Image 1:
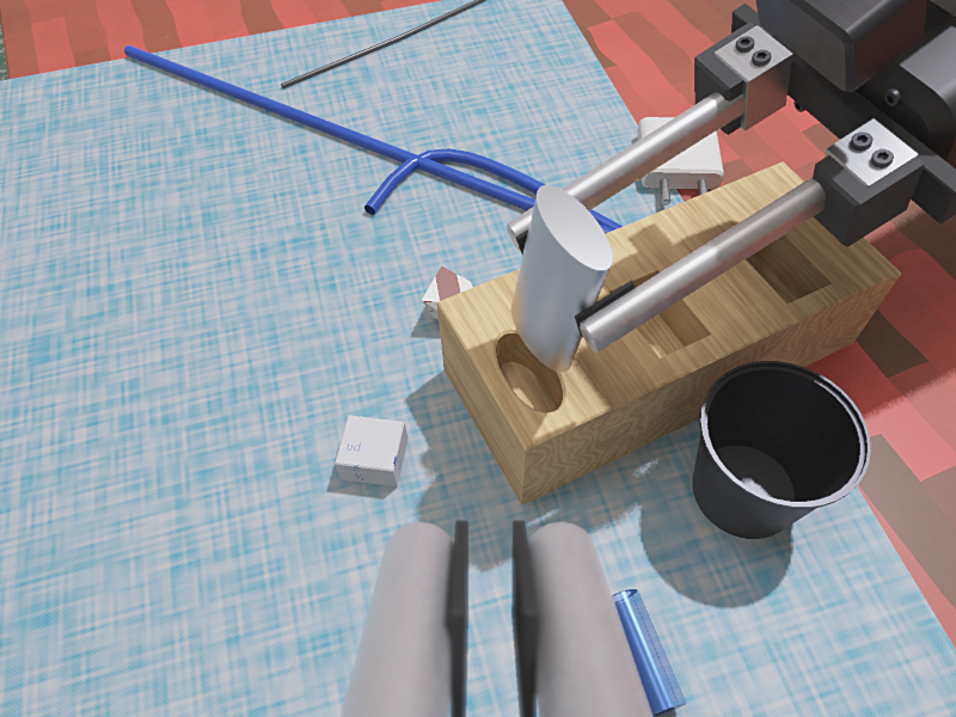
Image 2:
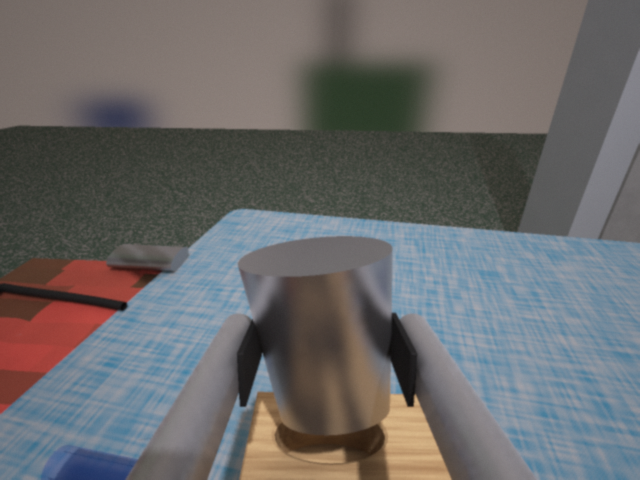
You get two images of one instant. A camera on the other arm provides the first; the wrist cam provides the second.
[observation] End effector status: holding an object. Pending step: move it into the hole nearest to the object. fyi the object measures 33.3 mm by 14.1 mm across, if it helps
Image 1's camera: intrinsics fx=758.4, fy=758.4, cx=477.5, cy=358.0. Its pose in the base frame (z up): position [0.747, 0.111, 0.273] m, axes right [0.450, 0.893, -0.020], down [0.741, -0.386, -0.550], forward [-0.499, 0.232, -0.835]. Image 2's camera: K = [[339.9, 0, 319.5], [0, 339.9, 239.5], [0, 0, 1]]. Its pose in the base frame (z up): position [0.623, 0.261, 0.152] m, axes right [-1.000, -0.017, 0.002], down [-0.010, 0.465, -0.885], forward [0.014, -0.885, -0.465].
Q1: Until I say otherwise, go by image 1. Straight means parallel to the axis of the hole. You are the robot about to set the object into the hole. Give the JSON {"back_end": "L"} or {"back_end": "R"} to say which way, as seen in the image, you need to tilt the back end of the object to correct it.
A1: {"back_end": "L"}
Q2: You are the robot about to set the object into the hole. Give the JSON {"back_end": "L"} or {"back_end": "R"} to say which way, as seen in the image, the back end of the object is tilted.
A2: {"back_end": "R"}
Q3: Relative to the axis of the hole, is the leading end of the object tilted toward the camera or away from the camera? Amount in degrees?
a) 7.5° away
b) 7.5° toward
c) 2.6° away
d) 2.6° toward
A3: c
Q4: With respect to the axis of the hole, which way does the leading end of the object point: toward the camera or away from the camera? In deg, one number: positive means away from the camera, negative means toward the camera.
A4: +2.6
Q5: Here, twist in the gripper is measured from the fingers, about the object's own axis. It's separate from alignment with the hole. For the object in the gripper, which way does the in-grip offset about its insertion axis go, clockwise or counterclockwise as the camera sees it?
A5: counterclockwise
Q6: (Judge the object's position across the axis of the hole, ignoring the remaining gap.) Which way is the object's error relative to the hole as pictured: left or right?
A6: Right
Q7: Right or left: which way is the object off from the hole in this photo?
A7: It's off to the right.
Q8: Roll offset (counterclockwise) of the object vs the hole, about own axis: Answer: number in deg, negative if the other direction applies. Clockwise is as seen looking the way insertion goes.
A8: +2.6
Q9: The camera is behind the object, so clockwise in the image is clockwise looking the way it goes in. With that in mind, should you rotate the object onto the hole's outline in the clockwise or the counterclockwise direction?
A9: Rotate it in the clockwise direction.
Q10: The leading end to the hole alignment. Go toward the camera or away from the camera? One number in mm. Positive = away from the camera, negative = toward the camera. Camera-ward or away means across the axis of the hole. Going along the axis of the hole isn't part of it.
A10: -4
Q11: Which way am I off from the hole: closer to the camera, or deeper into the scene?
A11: Deeper into the scene.
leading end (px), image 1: (540, 334)
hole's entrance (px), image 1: (528, 370)
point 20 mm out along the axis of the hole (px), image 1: (531, 338)
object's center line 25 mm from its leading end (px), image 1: (553, 292)
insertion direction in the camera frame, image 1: [0.02, 0.55, 0.83]
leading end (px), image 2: (335, 411)
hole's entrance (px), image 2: (329, 433)
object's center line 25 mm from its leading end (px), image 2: (327, 356)
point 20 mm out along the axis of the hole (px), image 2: (330, 393)
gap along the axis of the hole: 18 mm
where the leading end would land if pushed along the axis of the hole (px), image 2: (333, 447)
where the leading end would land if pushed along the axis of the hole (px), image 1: (538, 362)
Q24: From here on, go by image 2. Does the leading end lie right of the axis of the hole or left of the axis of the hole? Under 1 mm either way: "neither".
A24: right
